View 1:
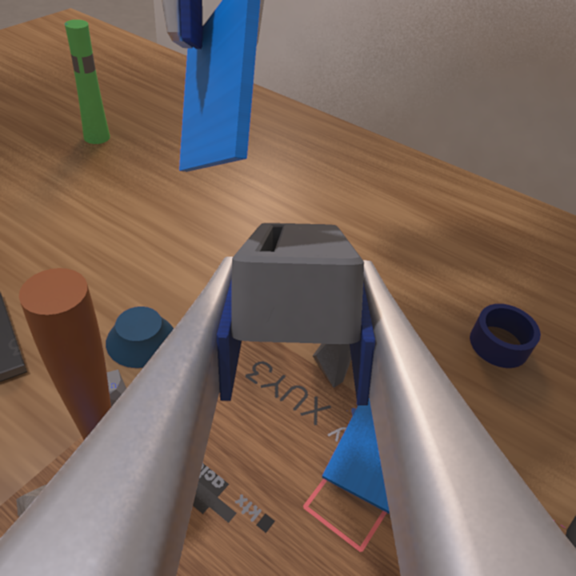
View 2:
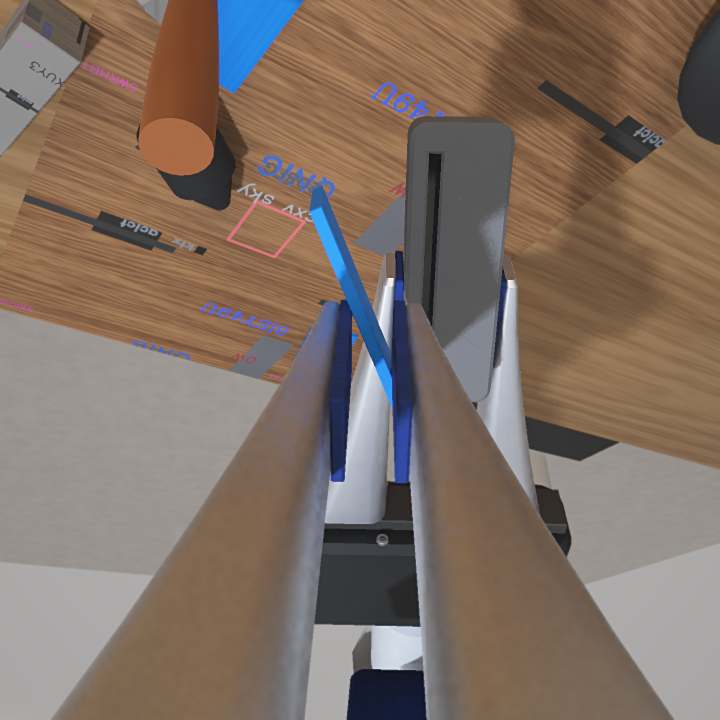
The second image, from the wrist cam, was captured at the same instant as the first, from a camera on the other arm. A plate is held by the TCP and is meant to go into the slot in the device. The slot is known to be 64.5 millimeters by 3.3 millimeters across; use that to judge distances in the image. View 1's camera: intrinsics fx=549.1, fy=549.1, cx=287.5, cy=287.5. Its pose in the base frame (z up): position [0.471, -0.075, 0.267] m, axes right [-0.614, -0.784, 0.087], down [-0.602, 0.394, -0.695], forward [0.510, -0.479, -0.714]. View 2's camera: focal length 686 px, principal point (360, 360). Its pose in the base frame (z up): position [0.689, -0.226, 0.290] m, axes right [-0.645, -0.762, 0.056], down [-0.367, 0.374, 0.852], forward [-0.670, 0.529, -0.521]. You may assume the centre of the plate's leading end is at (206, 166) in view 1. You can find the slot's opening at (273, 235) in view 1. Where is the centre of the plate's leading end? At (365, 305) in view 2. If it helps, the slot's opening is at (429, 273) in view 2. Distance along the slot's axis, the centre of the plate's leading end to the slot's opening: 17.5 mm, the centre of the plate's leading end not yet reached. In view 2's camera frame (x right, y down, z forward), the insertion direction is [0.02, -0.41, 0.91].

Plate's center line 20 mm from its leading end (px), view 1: (212, 85)
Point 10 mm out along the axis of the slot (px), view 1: (273, 197)
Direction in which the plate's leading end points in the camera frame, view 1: [-0.10, 0.99, 0.13]
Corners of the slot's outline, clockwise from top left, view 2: (429, 154), (441, 154), (429, 378), (418, 377)
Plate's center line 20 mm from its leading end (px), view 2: (370, 328)
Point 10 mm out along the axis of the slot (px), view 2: (432, 285)
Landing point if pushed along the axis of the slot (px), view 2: (366, 283)
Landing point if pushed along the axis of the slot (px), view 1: (206, 234)

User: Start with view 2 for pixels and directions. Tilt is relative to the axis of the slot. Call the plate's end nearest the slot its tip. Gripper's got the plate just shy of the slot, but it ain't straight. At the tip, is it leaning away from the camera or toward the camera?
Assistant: Away

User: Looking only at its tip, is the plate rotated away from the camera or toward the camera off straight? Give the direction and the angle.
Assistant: Away from the camera, 4°

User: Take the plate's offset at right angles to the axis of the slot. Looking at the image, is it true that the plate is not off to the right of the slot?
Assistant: Yes

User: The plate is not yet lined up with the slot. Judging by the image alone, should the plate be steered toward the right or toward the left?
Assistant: Toward the right

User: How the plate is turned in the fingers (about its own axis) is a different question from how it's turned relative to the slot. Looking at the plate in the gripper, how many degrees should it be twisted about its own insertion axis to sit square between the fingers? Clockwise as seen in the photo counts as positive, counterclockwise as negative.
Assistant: 22°

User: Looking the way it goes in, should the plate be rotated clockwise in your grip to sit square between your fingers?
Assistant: Yes

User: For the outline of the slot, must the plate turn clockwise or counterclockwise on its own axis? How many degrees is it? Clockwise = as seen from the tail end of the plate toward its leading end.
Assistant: 22 deg clockwise

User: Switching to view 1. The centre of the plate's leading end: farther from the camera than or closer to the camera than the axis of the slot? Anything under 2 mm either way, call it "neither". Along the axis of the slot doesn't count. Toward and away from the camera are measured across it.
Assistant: neither

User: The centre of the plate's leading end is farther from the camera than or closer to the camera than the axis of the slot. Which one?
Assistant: Closer

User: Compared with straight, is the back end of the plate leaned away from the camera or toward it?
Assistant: Away from the camera

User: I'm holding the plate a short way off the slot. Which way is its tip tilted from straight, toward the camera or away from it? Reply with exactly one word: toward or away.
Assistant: toward
